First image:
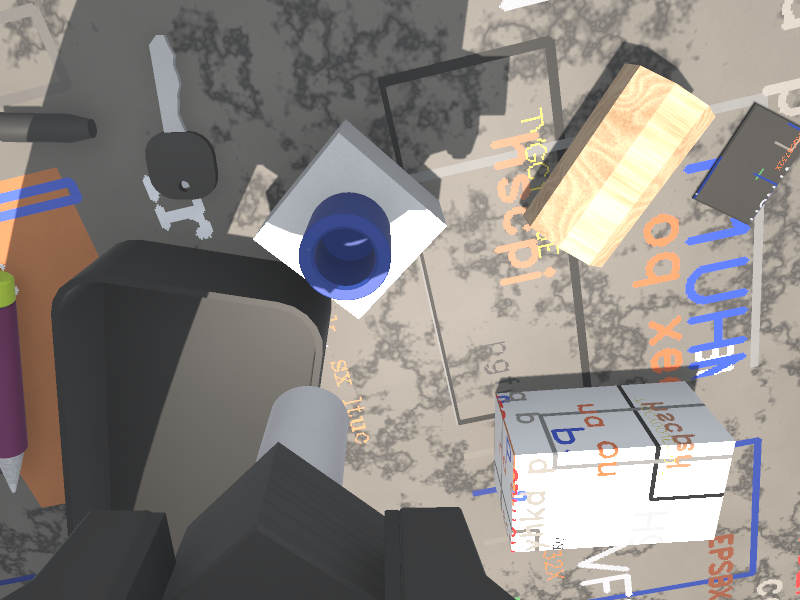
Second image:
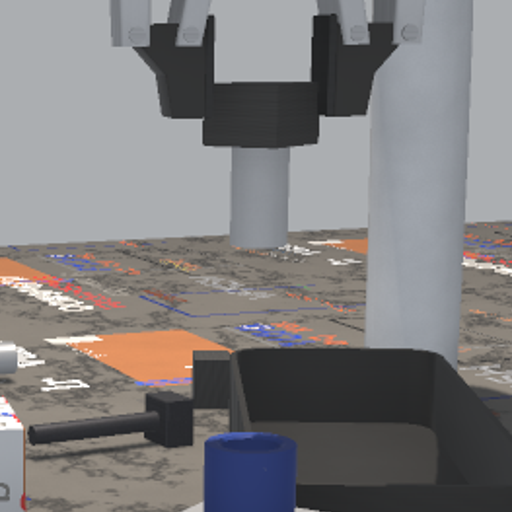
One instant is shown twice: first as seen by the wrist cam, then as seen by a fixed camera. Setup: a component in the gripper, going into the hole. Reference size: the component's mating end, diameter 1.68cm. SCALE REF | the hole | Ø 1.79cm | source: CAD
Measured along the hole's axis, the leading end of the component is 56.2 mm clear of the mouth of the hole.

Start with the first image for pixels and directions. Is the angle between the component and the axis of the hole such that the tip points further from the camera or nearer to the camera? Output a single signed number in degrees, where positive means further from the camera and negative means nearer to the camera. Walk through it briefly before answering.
Tip at [309, 418]
30 mm back along its center line: [288, 525]
If it were straight, that would be at [288, 525]
The difference has a component of 0.1 px nearer to the camera
At about 4.41 px/mm, that's 0.1 / 4.41 = 0.0 mm
Its rear end leans asin(0.0 / 30) = 0° that way
Final answer: 0

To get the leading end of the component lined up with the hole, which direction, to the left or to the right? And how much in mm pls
right, 1.1 mm

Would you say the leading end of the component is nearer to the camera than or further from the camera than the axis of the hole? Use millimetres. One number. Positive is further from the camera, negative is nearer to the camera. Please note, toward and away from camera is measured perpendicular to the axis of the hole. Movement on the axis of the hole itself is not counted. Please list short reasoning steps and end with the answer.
The first image: tip at [309, 418], hole at [344, 259]
The second image: tip at [258, 244], hole at [250, 442]
Let g be the gap along the axis, d the offset away from the first image's camera, and s the offset to the right in the first image
s ≈ -1.1 mm
In the first image it looks 35.2 mm out along the axis: 0.36 g + 0.93 d + 0.01 s = 35.2
In the second image it looks 58.4 mm out along the axis: 0.97 g + 0.24 d = 58.4
Solving: g = 56.2 mm, d = 16.1 mm
Final answer: 16.1
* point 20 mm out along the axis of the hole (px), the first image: [339, 286]
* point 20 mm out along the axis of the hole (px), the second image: [252, 375]
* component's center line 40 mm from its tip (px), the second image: [261, 106]
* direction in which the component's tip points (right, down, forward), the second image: [0.01, 0.97, 0.24]
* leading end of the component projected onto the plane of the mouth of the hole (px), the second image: [253, 429]
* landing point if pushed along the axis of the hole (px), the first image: [331, 307]

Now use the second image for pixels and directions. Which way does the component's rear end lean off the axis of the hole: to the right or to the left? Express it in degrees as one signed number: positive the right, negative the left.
0

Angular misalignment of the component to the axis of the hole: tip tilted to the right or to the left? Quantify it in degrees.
0 degrees
